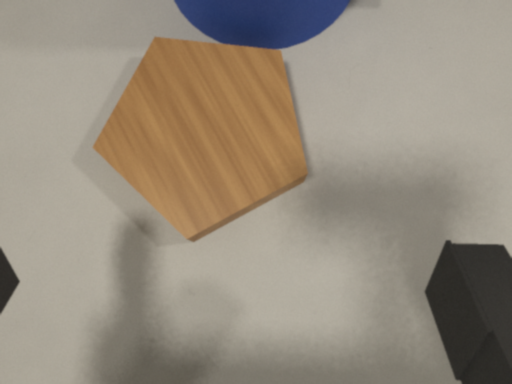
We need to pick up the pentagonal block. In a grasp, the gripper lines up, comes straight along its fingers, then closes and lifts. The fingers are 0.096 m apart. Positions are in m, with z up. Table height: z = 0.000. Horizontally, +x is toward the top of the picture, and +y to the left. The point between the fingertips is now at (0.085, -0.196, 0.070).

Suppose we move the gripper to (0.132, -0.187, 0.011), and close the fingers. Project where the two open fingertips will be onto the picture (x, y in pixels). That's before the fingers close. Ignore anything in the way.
(88, 140) and (335, 144)

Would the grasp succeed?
Yes.
